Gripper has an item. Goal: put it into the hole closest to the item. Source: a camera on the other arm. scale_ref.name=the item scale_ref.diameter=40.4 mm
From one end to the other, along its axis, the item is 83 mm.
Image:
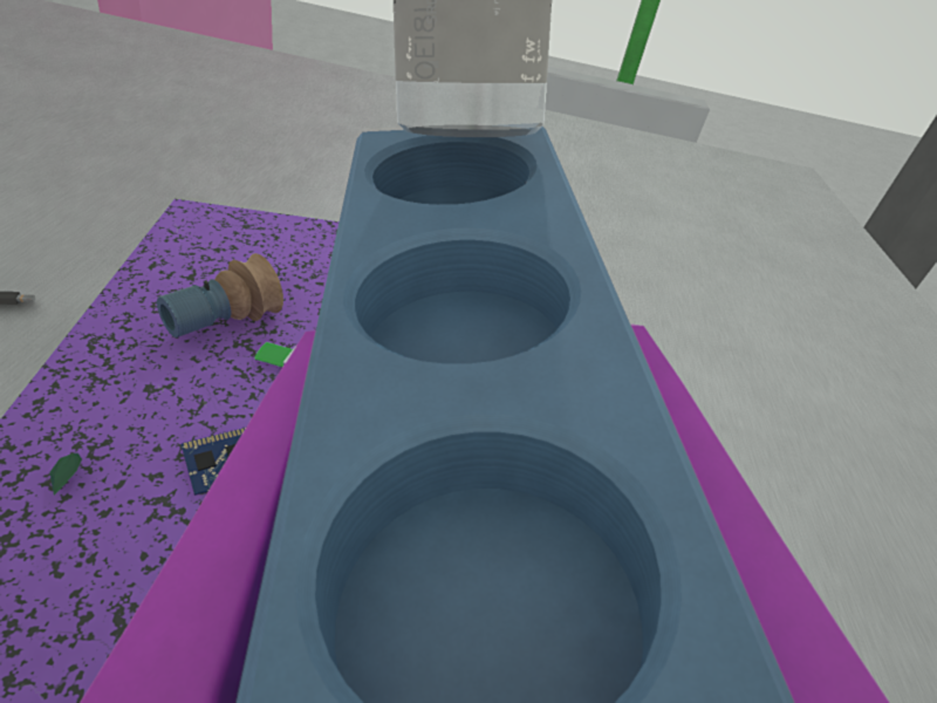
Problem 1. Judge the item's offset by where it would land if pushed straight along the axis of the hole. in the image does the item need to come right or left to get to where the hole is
left
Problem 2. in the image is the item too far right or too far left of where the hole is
too far right
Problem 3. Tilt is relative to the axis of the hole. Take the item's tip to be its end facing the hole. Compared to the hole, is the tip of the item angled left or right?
Left.
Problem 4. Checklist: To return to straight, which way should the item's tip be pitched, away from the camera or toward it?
The tip should be pitched 15.2° away from the camera.
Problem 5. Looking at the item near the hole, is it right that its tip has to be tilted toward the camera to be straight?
No
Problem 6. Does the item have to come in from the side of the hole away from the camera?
Yes
